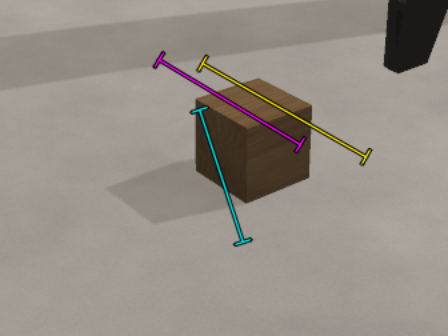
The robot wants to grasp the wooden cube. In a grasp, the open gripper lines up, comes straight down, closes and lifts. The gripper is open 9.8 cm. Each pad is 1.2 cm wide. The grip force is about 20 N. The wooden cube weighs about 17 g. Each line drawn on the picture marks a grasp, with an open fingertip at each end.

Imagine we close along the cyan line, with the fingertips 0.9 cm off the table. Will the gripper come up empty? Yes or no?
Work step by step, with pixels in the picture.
Open fingertips: (199, 109) and (242, 242)
Way in: clear.
The fingers overlap it by 2.2 cm from their tips.
They meet a corner or a slope.
That's too steep for friction to hold.
Answer: Yes
